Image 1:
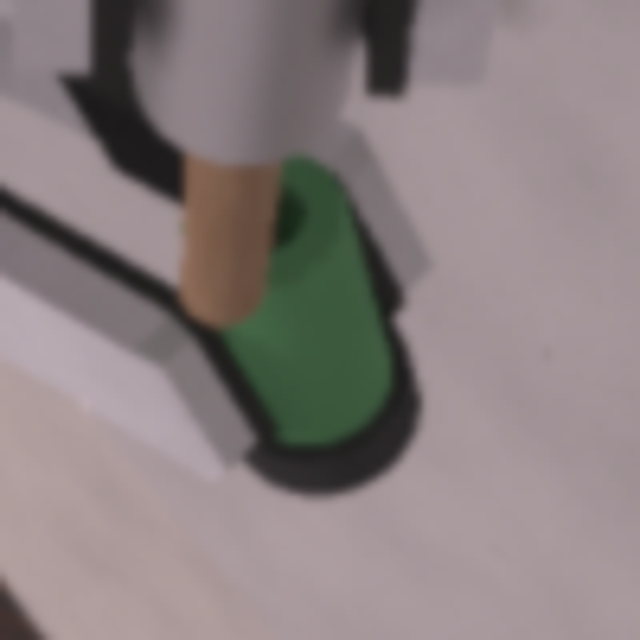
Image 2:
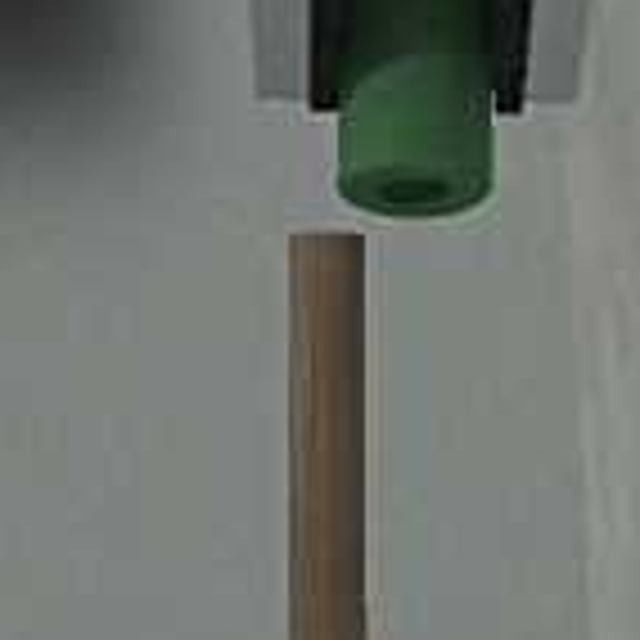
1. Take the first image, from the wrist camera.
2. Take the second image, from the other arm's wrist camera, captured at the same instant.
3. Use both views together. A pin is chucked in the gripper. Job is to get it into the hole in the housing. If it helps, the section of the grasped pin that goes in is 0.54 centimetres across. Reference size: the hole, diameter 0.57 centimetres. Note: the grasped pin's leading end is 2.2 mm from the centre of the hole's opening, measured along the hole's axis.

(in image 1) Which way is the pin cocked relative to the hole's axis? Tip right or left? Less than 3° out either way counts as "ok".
Left
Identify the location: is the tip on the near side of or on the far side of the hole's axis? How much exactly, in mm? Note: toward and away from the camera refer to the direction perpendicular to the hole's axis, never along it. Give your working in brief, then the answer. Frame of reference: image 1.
Image 1: tip at [222, 285], hole at [262, 216]
Image 2: tip at [327, 235], hole at [415, 192]
Let g be the gap along the axis, d the offset away from image 1's camera, and s the offset to the right in image 1
s ≈ -3.9 mm
In image 1 it looks -3.5 mm out along the axis: 0.55 g + 0.84 d + 0.02 s = -3.5
In image 2 it looks 3.0 mm out along the axis: 0.93 g - 0.31 d + 0.2 s = 3.0
Solving: g = 2.2 mm, d = -5.5 mm
Answer: Near side, 5.5 mm
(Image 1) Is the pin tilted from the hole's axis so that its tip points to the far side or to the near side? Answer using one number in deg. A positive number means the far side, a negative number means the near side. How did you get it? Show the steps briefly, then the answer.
Tip at [222, 285]
30 mm back along its center line: [240, 95]
If it were straight, that would be at [125, 14]
The difference has a component of 100.6 px to the near side
At about 14.51 px/mm, that's 100.6 / 14.51 = 6.9 mm
Its tail end leans asin(6.9 / 30) = 13° that way, so its tip points to the far side
Answer: 13
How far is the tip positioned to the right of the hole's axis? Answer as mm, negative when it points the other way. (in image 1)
-3.9
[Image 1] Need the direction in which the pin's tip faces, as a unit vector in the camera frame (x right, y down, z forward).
[-0.02, 0.42, 0.91]
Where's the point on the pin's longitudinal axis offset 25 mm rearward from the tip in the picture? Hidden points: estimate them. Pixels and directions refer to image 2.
[326, 598]
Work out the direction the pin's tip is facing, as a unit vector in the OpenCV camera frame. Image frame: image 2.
[0.00, -0.98, 0.17]
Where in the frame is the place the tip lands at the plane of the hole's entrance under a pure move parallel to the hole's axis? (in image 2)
[327, 206]
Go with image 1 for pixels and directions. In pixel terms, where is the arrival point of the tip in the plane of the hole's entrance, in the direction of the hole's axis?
[228, 303]
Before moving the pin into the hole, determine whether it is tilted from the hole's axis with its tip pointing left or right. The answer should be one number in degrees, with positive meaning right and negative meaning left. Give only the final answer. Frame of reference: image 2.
-1
